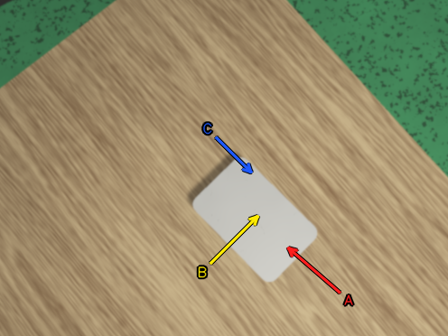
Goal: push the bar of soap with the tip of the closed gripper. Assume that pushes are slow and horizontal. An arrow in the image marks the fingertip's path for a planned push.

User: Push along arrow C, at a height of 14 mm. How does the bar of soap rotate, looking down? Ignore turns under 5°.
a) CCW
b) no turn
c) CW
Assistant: c
